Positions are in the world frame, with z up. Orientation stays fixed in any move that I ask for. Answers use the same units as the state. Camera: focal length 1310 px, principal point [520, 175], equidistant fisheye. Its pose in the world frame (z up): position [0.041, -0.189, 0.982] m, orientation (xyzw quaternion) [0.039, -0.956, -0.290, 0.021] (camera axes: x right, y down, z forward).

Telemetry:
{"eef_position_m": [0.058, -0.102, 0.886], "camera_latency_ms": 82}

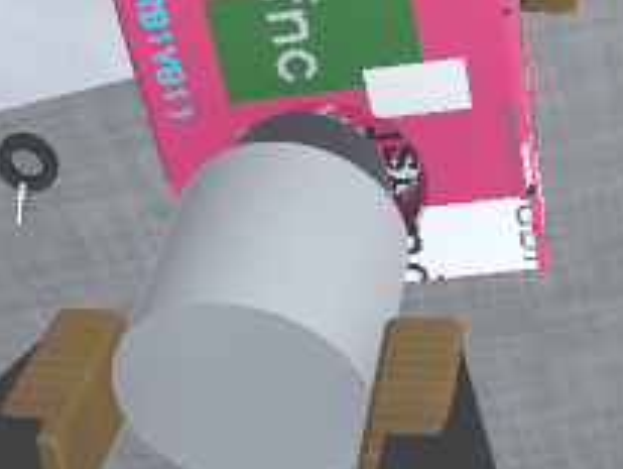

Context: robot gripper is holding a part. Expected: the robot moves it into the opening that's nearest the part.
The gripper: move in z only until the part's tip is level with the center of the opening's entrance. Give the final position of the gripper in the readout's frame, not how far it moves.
[0.058, -0.102, 0.884]
